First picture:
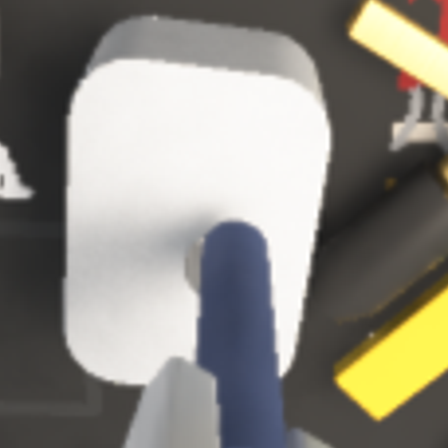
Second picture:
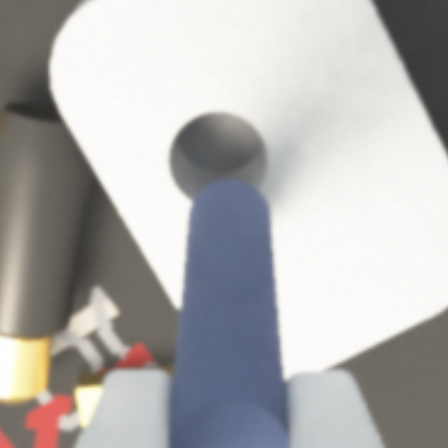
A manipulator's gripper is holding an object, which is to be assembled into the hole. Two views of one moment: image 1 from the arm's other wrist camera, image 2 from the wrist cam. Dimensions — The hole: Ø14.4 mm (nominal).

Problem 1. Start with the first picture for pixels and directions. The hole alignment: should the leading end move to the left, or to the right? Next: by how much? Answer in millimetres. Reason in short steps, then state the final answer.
Leading end at [235, 252], hole at [222, 268]
Gap along the axis ≈ 6.9 mm
Pushed straight in, it lands at [235, 236]
Its miss has a component of 12.5 px to the right
Scale that way ≈ 5.43 px/mm
Offset = 12.5 / 5.43 = 2.3 mm
Answer: 2.3 mm left
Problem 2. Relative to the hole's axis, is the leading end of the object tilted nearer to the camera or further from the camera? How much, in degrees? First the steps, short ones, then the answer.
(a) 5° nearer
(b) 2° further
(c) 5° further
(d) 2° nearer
Leading end at [235, 252]
50 mm back along its center line: [237, 401]
If it were straight, that would be at [233, 413]
The difference has a component of 12.1 px nearer to the camera
At about 6.27 px/mm, that's 12.1 / 6.27 = 1.9 mm
Its back end leans asin(1.9 / 50) = 2° that way, so its leading end points further from the camera
Answer: b
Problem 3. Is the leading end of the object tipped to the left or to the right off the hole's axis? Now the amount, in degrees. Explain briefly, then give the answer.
Leading end at [235, 252]
50 mm back along its center line: [237, 401]
If it were straight, that would be at [233, 413]
The difference has a component of 3.5 px to the right
At about 7.49 px/mm, that's 3.5 / 7.49 = 0.5 mm
Its back end leans asin(0.5 / 50) = 1° that way, so its leading end points to the left
Answer: 1° left
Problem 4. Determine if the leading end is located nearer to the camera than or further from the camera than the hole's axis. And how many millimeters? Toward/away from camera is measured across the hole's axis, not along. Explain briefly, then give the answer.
The first picture: leading end at [235, 252], hole at [222, 268]
The second picture: leading end at [229, 221], hole at [217, 161]
Let g be the gap along the axis, d the offset away from the first picture's camera, and s the offset to the right in the first picture
s ≈ 2.3 mm
In the first picture it looks -3.0 mm out along the axis: 0.44 g + 0.9 d - 0.01 s = -3.0
In the second picture it looks 8.1 mm out along the axis: 0.24 g - 0.76 d + 0.61 s = 8.1
Solving: g = 6.8 mm, d = -6.7 mm
Answer: 6.7 mm nearer
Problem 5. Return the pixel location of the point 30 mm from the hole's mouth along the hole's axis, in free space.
[219, 352]
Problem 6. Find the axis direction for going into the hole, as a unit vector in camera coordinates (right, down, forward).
[0.00, -0.56, 0.83]
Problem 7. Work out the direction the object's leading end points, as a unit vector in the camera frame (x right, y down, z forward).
[-0.01, -0.53, 0.85]
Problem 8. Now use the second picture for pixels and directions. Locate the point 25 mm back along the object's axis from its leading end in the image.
[229, 285]
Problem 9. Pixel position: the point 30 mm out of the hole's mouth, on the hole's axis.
[212, 220]
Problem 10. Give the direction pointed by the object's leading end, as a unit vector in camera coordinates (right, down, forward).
[0.00, -0.45, 0.89]
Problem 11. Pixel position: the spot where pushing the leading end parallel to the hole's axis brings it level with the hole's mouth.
[230, 207]
